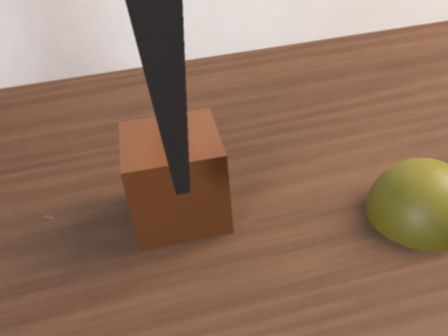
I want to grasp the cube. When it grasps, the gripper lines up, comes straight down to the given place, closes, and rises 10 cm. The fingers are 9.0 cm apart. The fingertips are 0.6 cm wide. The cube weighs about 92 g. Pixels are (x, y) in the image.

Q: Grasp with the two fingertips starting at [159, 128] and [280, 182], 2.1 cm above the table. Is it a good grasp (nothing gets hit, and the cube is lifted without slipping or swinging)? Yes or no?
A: No
